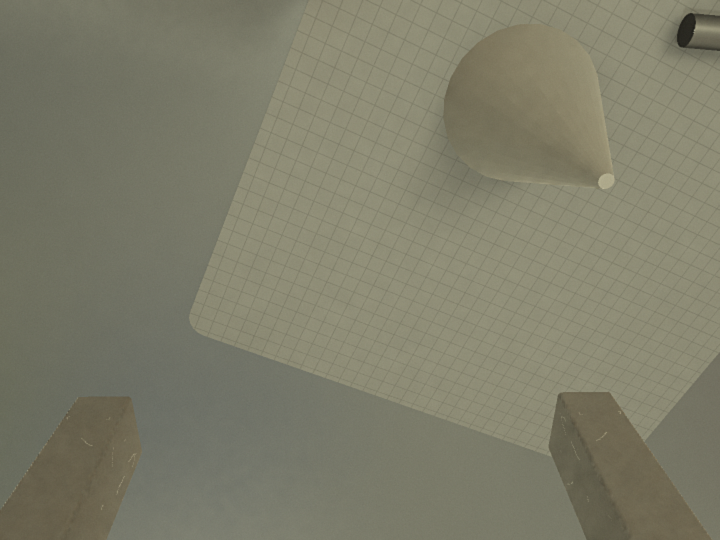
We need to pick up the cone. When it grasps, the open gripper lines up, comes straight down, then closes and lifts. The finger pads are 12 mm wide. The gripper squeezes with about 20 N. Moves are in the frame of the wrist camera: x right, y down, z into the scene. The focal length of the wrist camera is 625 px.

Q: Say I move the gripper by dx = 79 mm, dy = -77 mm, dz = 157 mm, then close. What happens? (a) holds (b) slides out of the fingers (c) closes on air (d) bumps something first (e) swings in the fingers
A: a

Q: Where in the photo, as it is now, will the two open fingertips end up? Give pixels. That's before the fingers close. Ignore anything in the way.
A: (466, 140) and (626, 140)

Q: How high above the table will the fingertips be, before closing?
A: 82 mm

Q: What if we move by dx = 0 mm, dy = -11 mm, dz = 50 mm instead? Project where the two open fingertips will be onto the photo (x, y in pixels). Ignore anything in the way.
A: (211, 326) and (488, 324)

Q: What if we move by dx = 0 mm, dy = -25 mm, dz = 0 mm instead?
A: (137, 269) and (552, 267)

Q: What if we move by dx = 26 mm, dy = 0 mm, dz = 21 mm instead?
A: (314, 398) and (655, 395)

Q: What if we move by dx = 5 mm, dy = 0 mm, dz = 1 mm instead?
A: (169, 423) and (579, 419)

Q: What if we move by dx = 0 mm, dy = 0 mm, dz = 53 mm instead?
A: (215, 371) and (485, 369)

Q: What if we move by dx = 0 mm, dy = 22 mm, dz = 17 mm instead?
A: (169, 522) and (525, 517)
